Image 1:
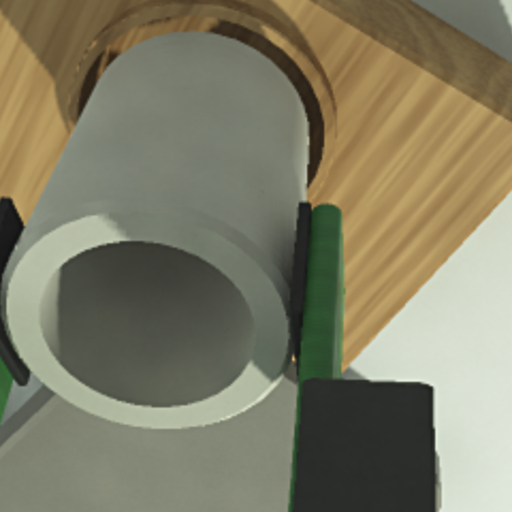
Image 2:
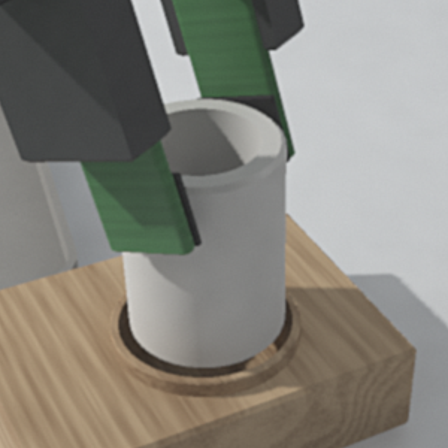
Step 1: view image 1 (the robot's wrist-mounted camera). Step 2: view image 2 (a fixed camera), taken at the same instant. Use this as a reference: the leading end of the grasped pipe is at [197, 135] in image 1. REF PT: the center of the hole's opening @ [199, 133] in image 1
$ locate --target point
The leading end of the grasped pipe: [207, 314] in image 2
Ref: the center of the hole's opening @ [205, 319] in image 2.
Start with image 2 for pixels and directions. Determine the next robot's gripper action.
It's lined up and straight, so slide it straight in.
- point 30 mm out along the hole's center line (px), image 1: [168, 230]
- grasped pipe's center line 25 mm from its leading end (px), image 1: [177, 214]
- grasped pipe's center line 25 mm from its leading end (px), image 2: [204, 236]
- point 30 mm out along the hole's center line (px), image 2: [202, 222]
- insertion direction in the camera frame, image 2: [-0.03, 0.80, 0.61]
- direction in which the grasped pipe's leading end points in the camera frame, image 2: [-0.03, 0.77, 0.63]
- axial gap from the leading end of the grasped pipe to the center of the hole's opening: 1.9 mm
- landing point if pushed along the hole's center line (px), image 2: [207, 319]
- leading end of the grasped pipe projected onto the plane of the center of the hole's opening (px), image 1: [199, 130]

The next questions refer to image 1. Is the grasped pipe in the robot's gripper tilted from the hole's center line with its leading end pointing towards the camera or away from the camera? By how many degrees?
1° away

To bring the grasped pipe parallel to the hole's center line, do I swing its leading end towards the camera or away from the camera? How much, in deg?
1° towards
